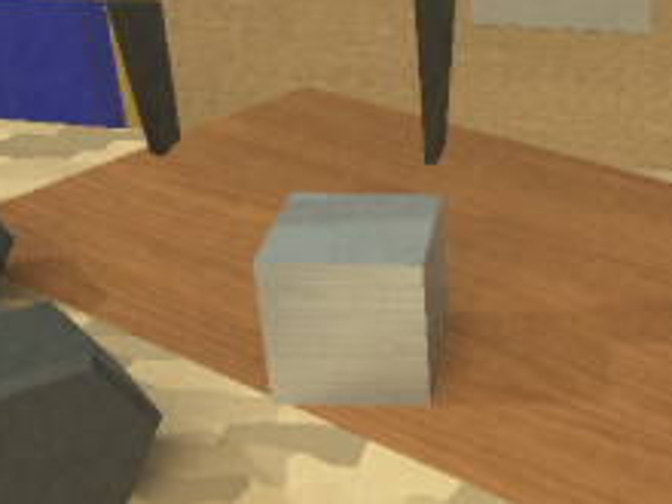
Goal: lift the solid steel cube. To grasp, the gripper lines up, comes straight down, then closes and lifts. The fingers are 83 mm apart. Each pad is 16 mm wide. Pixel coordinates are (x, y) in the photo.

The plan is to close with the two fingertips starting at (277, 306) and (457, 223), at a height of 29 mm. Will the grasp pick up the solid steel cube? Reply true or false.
false
